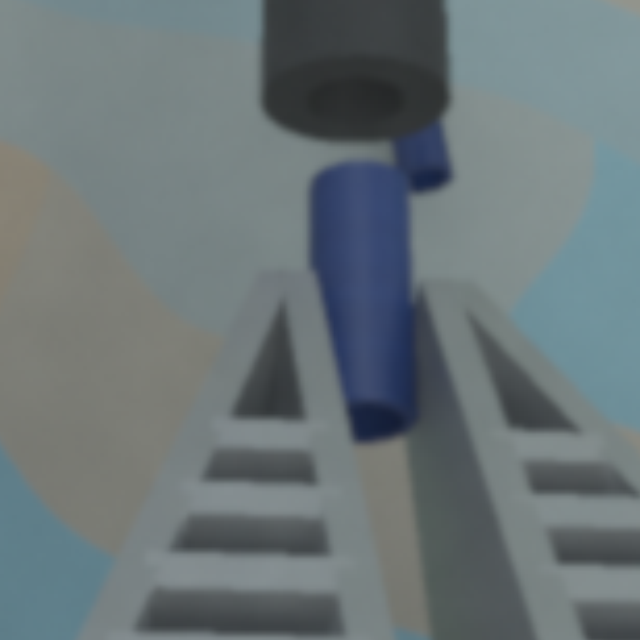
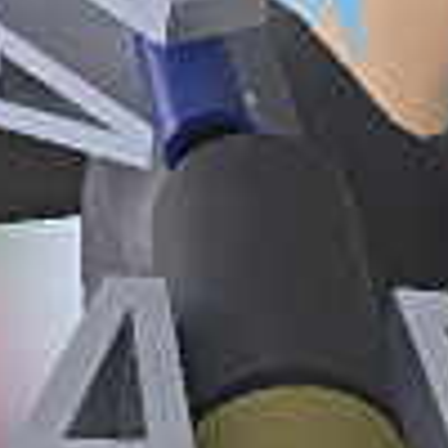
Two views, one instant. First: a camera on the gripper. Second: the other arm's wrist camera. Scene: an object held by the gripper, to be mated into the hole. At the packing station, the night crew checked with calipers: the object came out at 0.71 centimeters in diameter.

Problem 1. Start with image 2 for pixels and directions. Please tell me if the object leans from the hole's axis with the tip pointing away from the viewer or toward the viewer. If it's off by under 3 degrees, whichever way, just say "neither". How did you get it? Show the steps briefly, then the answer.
Tip at (213, 152)
10 mm back along its center line: (191, 78)
If it were straight, that would be at (205, 81)
The difference has a component of 5.0 px toward the viewer
At about 11.39 px/mm, that's 5.0 / 11.39 = 0.4 mm
Its rear end leans asin(0.4 / 10) = 2° that way, so its tip points away from the viewer
=> neither

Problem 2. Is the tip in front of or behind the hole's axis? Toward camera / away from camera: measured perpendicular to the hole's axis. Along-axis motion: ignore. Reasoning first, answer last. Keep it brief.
Image 2: tip at (213, 152), hole at (253, 220)
Image 1: tip at (359, 186), hole at (356, 101)
Let g be the gap along the axis, d the offset away from image 2's camera, and s the offset to the right in image 2
s ≈ -2.2 mm
In image 2 it looks 5.2 mm out along the axis: 0.57 g - 0.82 d - 0.01 s = 5.2
In image 1 it looks 5.9 mm out along the axis: 0.89 g + 0.18 d + 0.42 s = 5.9
Solving: g = 7.8 mm, d = -0.9 mm
=> In front
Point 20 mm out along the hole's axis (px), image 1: (360, 367)
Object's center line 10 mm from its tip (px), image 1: (361, 317)
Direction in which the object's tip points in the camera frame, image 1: [-0.01, -0.75, 0.66]
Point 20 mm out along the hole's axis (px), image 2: (232, 72)
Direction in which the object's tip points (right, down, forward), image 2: [0.17, 0.40, -0.90]
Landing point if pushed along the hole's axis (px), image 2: (220, 214)
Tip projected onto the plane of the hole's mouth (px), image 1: (357, 86)
